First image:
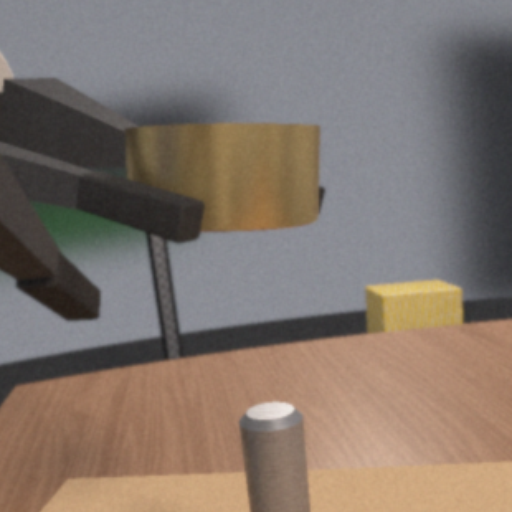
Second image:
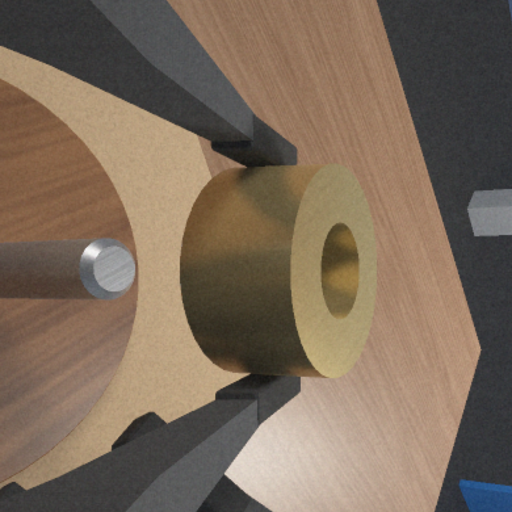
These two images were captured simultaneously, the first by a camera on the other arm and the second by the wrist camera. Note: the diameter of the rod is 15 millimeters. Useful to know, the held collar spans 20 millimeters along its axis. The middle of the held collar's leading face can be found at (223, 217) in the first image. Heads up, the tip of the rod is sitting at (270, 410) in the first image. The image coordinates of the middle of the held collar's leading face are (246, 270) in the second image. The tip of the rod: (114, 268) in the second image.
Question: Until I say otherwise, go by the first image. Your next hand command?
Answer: Swing the held collar's rear end 6° left and 5° farther from the camera, pivoting on its leading end. Move the held collar 5.4 mm right and 2.9 mm closer to the camera. Then push it straight on.
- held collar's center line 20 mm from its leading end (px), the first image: (222, 126)
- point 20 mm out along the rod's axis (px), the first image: (261, 326)
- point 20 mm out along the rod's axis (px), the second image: (177, 267)
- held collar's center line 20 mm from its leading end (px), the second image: (339, 271)
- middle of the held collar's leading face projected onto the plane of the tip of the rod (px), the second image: (91, 272)
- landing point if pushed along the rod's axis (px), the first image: (246, 409)
